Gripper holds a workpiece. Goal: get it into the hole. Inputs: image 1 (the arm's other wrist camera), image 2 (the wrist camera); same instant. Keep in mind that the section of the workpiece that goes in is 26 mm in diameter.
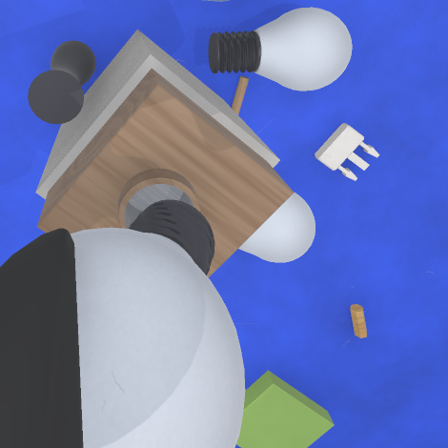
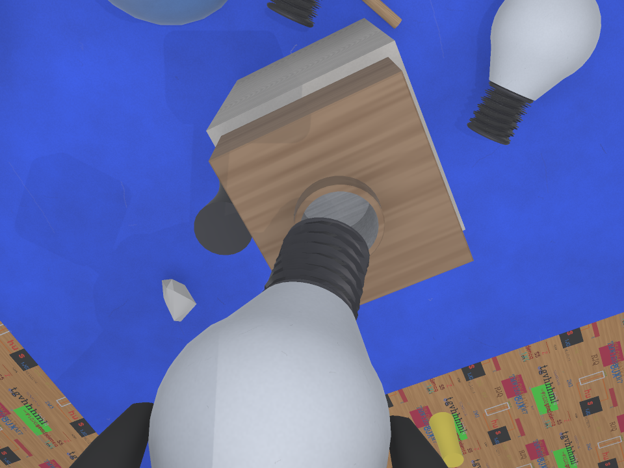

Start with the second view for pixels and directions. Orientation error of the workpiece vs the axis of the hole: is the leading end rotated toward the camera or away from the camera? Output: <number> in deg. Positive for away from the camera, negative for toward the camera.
-15
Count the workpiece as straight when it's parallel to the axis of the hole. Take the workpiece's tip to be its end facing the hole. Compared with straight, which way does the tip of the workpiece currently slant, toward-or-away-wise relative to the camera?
Toward the camera
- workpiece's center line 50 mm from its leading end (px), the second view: (280, 399)
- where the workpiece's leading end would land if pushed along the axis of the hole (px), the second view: (324, 215)
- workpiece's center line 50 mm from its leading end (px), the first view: (120, 340)
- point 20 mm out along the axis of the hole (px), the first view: (165, 247)
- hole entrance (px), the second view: (339, 228)
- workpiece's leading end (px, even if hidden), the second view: (327, 248)
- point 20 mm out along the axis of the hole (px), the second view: (343, 256)
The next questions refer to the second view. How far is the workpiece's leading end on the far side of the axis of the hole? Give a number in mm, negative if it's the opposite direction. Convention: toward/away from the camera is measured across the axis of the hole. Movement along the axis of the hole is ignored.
-5.3
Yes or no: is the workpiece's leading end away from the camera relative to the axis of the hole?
no
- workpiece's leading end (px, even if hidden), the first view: (174, 236)
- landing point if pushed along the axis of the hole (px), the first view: (165, 200)
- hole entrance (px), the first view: (159, 216)
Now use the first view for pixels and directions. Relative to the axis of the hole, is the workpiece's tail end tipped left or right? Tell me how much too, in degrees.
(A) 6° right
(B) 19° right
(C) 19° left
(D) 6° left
C
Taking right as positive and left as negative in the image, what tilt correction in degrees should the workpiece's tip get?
-19°
